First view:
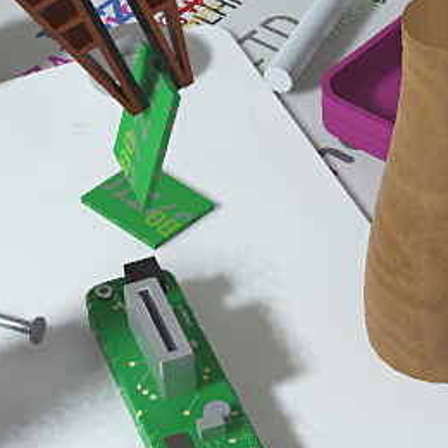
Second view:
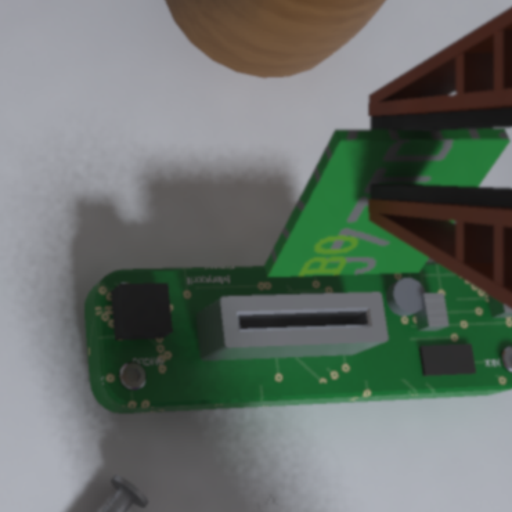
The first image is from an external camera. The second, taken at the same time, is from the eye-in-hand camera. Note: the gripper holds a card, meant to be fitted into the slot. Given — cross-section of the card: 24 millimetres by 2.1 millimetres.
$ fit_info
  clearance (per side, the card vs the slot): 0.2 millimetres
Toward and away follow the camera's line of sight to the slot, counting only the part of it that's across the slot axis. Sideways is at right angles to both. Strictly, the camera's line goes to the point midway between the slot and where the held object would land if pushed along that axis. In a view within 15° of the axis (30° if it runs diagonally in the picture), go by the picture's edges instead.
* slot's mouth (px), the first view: (157, 318)
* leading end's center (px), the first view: (131, 180)
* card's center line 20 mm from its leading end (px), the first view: (149, 111)
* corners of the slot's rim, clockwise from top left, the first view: (138, 290), (147, 287), (177, 348), (168, 351)
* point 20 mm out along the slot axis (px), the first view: (150, 261)
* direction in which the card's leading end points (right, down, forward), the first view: [-0.27, 0.75, 0.60]
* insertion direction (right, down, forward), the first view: [0.04, 0.69, 0.73]
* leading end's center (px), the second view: (342, 269)
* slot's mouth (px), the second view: (305, 319)
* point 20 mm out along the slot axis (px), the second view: (352, 295)
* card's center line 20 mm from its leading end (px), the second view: (390, 189)
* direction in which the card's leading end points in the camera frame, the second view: [-0.17, 0.61, 0.77]
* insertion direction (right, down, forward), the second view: [-0.22, 0.31, 0.92]
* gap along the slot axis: 38.4 mm
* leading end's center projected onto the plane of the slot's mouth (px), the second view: (251, 319)
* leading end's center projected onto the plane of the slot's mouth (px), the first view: (146, 293)
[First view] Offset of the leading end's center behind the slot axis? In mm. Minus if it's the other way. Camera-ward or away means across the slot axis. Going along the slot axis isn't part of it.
+9.9
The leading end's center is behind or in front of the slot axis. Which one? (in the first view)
behind
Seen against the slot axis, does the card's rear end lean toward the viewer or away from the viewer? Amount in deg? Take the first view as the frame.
6° away
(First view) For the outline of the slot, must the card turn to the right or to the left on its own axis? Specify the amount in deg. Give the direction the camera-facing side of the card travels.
0°
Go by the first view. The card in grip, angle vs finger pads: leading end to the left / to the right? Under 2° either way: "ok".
left
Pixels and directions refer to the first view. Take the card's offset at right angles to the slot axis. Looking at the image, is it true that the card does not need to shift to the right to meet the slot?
No
